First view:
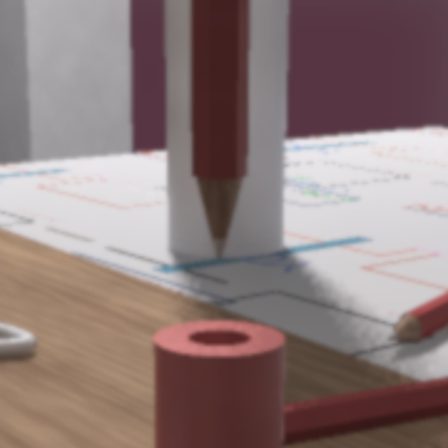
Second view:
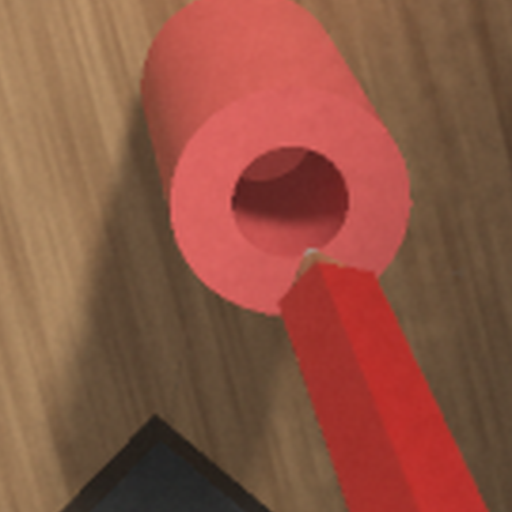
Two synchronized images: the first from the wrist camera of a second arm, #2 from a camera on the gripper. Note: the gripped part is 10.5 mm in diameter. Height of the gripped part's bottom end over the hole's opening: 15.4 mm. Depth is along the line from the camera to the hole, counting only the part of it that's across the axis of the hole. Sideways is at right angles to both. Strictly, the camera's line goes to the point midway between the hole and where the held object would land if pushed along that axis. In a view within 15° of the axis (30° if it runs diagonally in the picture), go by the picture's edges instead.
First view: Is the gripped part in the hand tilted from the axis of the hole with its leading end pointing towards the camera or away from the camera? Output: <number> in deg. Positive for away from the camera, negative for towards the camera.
0

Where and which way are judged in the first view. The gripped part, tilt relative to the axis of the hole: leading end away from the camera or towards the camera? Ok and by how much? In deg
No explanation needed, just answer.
0 deg
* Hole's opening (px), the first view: (219, 337)
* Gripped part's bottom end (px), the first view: (219, 258)
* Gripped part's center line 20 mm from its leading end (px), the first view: (219, 150)
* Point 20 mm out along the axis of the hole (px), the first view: (219, 233)
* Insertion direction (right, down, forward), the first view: [-0.02, 0.95, 0.31]
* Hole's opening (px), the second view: (290, 202)
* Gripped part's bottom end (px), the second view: (310, 253)
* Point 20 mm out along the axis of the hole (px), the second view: (318, 268)
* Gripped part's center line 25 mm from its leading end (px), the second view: (350, 354)
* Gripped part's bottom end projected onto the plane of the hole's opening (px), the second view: (288, 203)
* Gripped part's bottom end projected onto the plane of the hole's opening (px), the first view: (218, 337)

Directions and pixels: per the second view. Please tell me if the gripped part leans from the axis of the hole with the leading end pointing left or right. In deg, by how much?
0 deg
